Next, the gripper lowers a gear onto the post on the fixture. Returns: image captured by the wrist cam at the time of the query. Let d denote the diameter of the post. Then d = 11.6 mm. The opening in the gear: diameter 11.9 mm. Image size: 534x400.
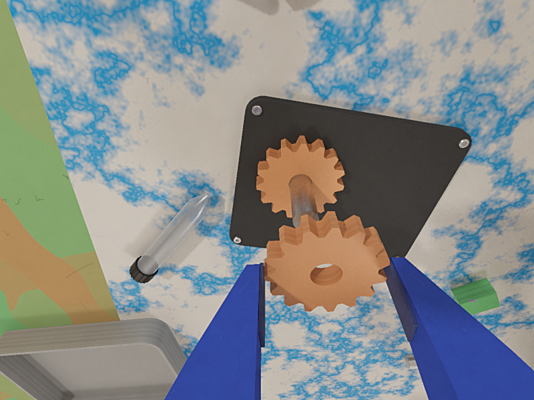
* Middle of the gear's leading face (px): (322, 257)
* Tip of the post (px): (306, 221)
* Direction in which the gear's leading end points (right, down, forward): [0.00, -0.60, 0.80]
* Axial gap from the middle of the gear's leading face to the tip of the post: 22 mm
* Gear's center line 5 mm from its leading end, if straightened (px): (324, 267)
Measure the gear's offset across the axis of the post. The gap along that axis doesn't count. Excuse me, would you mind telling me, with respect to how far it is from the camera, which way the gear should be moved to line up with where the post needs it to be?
Nearer the camera
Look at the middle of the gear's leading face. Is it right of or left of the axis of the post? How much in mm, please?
4 mm right
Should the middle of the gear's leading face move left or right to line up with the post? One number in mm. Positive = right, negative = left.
-4
